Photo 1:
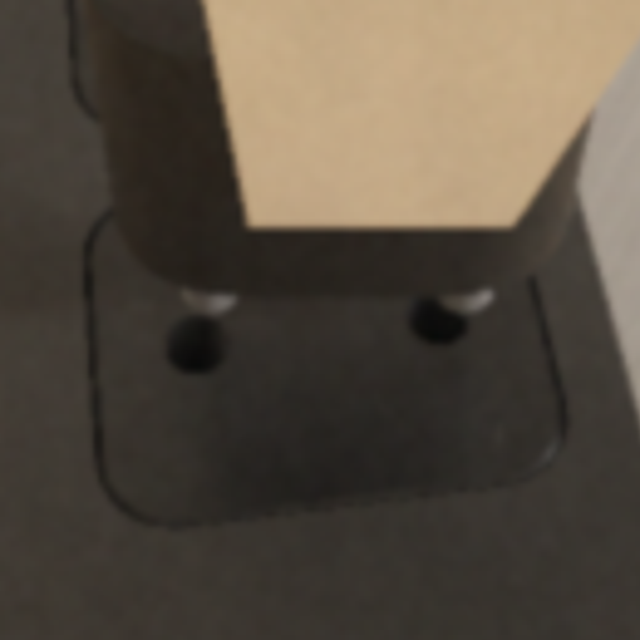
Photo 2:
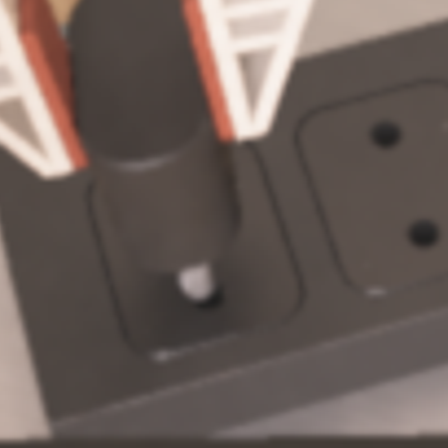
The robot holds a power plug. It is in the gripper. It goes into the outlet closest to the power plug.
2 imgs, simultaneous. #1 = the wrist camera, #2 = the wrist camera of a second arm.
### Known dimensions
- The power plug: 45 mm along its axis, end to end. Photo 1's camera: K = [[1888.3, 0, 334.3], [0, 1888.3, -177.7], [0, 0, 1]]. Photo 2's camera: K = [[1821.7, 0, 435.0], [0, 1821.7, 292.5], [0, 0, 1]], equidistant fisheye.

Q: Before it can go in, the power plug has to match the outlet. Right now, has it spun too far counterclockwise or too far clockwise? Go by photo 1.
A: clockwise

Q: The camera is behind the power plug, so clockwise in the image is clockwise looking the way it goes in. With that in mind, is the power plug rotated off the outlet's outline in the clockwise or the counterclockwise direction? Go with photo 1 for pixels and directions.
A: It's rotated off in the clockwise direction.

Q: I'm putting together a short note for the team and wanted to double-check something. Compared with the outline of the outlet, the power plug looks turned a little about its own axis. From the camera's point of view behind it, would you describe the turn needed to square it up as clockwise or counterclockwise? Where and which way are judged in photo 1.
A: Counterclockwise

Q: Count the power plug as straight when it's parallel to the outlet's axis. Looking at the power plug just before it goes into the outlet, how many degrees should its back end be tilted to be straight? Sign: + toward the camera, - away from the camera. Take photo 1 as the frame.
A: -3°

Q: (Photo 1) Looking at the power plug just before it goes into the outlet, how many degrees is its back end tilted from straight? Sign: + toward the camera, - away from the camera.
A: +3°

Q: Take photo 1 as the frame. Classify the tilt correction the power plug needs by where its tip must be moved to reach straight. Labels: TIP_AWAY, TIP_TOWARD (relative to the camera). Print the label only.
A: TIP_TOWARD

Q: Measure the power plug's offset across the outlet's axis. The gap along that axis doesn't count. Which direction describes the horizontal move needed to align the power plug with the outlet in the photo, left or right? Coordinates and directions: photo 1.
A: Left

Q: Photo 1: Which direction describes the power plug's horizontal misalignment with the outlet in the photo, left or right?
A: Right

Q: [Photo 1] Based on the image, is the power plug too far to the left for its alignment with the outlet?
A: No
